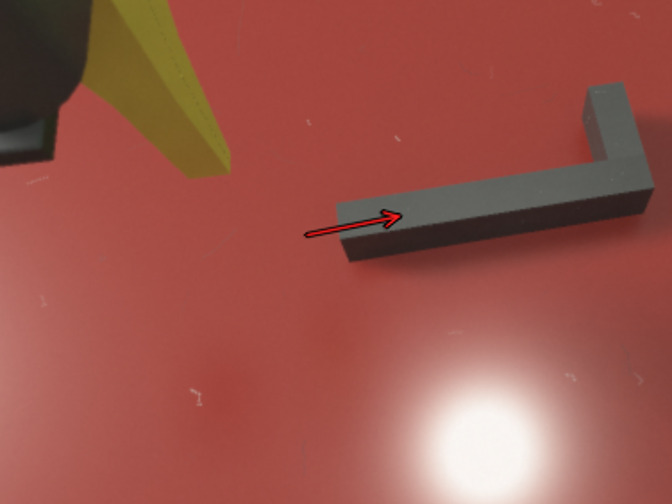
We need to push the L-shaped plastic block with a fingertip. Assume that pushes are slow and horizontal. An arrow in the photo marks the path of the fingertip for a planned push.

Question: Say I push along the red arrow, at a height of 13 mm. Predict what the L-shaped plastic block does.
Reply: It slides along with almost no turn.
